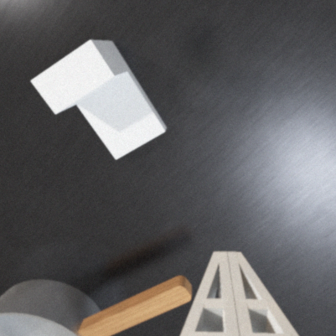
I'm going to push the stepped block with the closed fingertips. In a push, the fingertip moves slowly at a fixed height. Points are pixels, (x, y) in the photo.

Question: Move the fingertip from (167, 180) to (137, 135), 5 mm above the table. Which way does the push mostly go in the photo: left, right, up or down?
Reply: up

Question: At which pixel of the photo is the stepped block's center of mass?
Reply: (99, 90)

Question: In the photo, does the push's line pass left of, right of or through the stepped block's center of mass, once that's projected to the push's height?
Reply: Through it

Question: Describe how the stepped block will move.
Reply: It slides along with almost no turn.
